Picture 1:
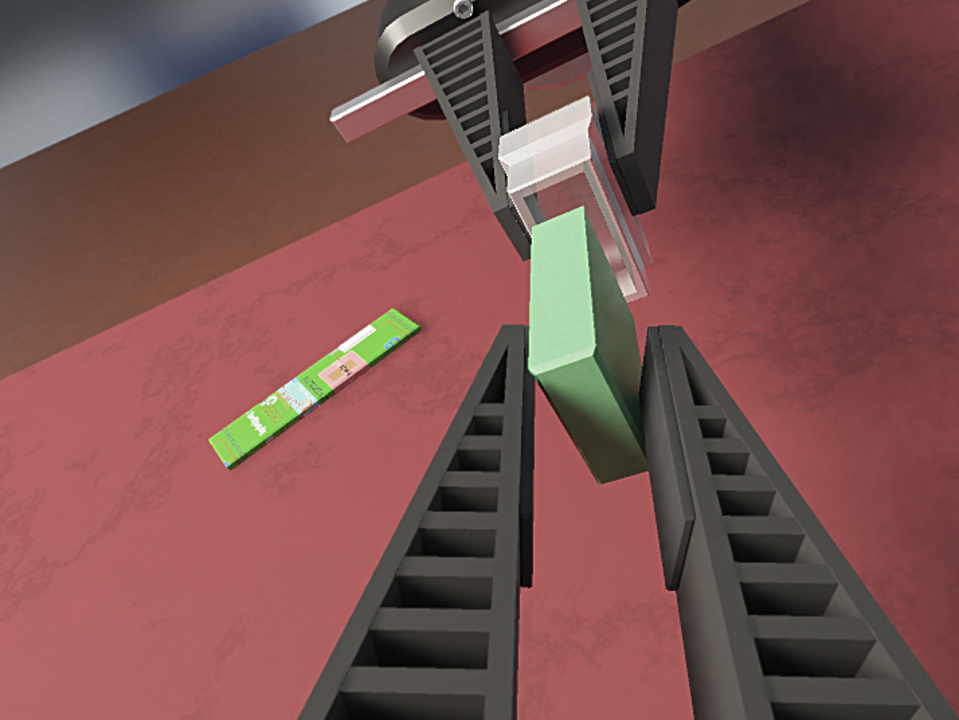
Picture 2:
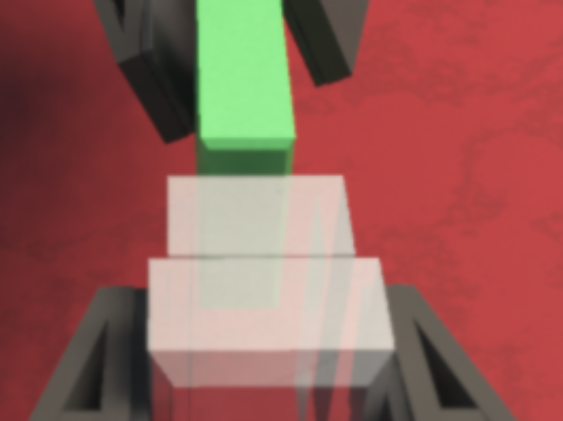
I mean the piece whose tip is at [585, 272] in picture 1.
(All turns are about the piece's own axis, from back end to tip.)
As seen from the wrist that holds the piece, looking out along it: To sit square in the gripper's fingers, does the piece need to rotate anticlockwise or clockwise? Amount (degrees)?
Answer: clockwise, 25°
